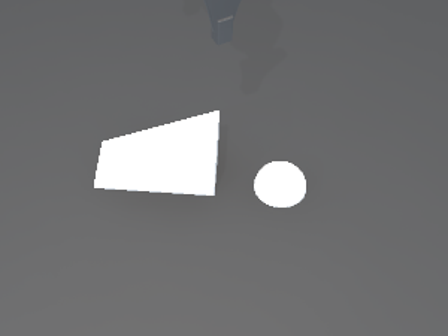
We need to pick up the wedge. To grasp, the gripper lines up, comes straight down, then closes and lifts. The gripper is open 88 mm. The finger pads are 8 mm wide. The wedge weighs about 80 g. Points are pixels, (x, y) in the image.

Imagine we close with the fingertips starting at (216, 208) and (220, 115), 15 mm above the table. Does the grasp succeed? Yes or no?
Yes
